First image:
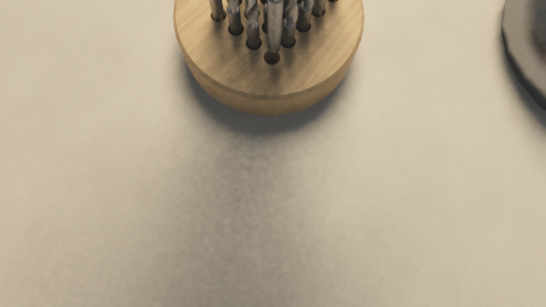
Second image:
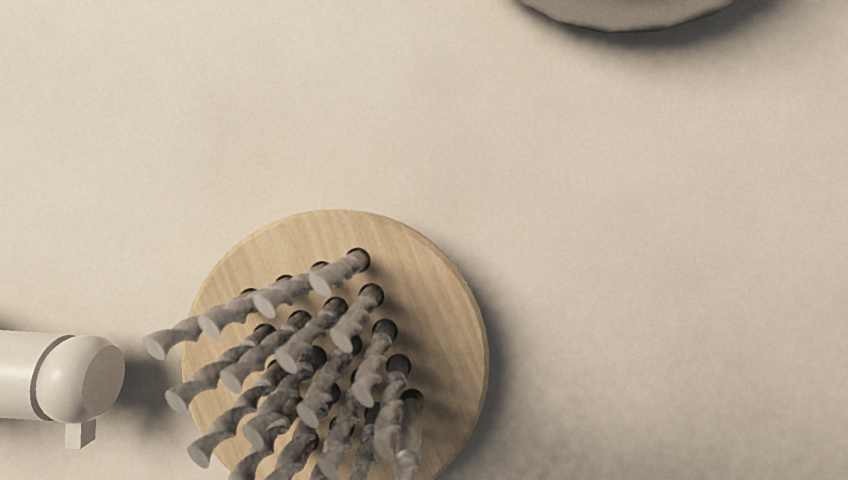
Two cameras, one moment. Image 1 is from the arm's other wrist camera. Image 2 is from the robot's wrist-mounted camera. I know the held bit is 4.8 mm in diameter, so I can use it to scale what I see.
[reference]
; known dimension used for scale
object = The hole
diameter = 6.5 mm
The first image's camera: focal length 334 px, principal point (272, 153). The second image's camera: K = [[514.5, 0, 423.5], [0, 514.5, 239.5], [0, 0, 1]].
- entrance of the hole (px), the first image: (271, 57)
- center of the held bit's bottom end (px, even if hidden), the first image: (273, 47)
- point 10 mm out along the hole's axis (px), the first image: (272, 42)
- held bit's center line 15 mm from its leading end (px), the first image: (274, 22)
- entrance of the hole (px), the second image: (412, 401)
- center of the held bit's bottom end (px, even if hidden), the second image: (411, 407)
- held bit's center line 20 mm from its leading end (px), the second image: (408, 444)
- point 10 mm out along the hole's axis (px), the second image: (410, 416)
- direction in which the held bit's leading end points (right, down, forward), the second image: [0.00, -0.05, 1.00]
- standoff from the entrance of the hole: 0.006 m
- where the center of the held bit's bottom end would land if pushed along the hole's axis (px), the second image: (412, 398)
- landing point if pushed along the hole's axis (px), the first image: (273, 56)
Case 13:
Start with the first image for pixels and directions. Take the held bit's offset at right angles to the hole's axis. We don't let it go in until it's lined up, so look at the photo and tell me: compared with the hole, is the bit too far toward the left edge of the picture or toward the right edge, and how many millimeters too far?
Toward the right edge, 1 mm
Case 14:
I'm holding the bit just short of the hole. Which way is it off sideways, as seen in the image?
Right.
